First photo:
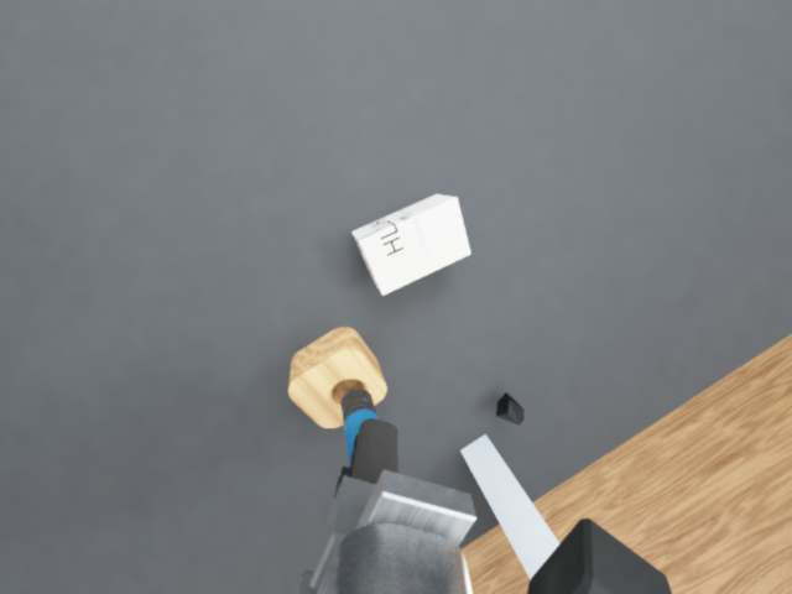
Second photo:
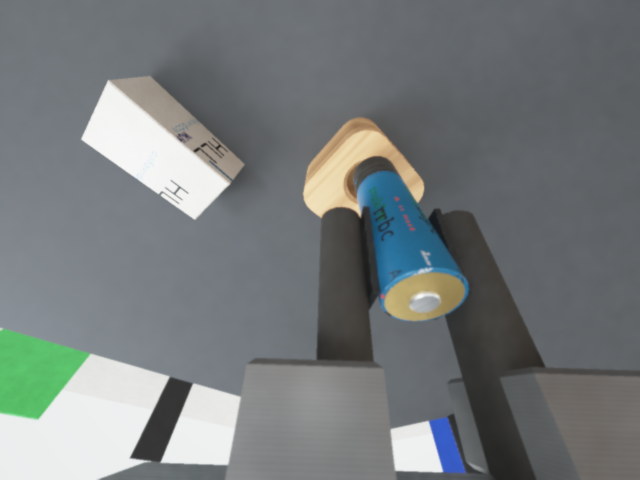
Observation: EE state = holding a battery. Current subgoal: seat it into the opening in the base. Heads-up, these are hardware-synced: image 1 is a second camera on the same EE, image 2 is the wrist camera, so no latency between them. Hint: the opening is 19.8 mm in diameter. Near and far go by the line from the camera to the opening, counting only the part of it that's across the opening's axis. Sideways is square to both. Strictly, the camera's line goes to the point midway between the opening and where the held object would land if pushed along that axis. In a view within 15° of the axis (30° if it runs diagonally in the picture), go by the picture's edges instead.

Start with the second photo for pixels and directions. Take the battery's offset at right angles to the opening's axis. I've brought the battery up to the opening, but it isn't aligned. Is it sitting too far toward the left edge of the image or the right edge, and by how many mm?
The right edge, 3.2 mm
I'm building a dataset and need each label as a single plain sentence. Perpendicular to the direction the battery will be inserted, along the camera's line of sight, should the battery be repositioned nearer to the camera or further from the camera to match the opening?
It should be repositioned further from the camera.
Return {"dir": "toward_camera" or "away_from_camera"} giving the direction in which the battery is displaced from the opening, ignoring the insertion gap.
{"dir": "toward_camera"}
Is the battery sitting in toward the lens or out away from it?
in
